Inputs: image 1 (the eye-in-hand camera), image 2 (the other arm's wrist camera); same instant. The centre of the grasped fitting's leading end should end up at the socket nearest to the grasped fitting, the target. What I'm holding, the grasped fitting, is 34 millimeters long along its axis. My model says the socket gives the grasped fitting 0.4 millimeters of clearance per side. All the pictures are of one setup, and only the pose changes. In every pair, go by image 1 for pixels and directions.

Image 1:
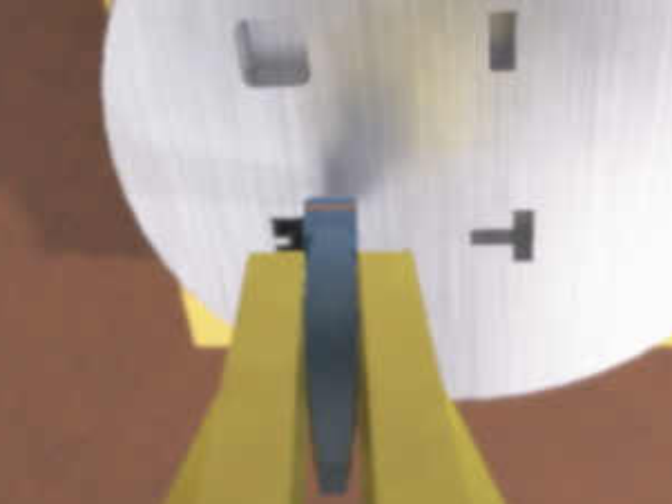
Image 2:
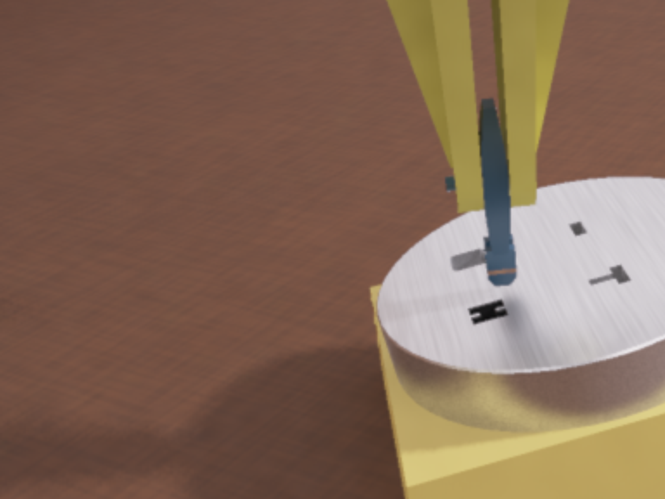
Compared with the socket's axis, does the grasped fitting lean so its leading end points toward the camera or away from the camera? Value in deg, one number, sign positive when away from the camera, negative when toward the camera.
-3
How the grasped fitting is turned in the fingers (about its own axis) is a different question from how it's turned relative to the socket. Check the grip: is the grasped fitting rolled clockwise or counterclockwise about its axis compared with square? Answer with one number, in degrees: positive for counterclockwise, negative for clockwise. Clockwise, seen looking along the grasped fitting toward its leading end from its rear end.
0
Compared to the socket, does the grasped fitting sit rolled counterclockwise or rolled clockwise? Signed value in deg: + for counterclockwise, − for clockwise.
-6
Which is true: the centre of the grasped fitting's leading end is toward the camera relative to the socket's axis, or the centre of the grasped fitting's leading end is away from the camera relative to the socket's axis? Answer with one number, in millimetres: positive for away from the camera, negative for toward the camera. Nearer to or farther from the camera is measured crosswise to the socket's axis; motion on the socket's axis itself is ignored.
-7.1

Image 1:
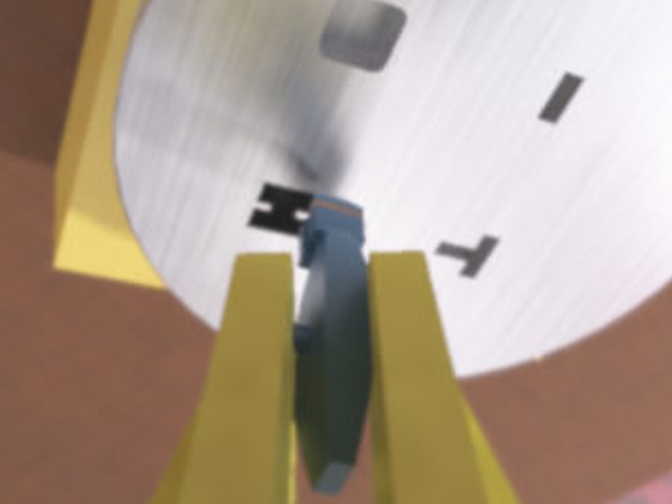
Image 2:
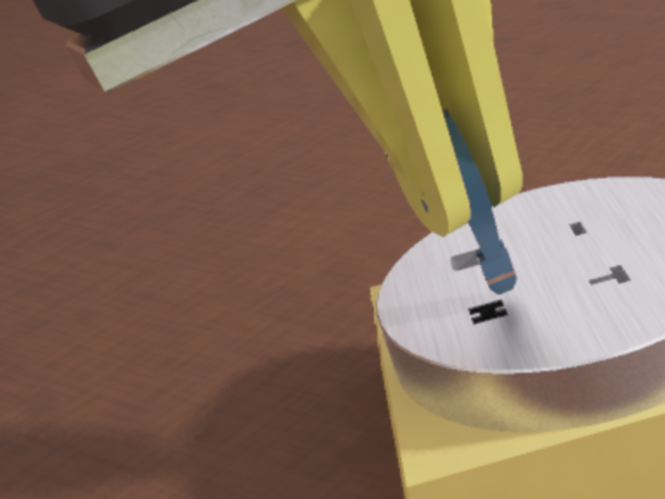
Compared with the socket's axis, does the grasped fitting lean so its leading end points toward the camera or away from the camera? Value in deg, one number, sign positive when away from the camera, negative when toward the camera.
2
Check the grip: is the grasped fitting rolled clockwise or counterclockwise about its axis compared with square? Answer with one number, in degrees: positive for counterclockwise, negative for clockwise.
-20
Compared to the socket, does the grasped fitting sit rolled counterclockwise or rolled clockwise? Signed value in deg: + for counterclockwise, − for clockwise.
2
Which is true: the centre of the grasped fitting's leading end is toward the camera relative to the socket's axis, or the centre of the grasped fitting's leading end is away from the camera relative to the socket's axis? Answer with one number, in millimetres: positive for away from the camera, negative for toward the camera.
-1.3

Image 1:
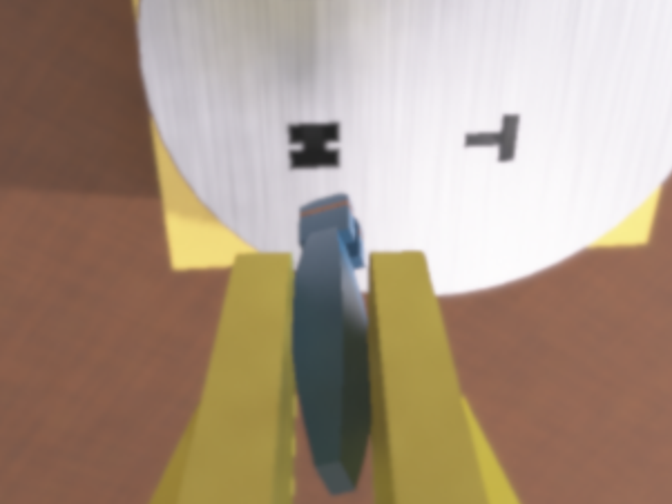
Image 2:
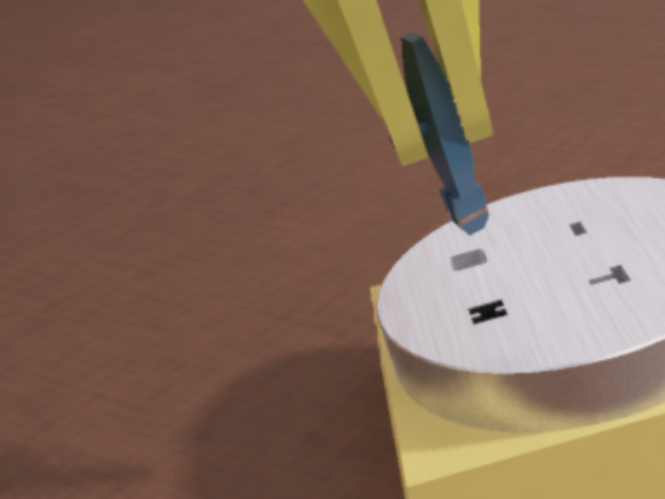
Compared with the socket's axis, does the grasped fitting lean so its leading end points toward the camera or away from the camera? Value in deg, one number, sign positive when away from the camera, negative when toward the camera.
-4
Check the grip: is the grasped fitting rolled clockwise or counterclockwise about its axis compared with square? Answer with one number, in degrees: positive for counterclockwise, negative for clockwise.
18
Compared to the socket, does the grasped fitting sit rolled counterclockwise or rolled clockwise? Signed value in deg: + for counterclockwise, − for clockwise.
18
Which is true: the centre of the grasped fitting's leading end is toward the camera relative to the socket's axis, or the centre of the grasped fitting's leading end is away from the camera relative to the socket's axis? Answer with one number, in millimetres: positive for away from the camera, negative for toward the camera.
-0.8
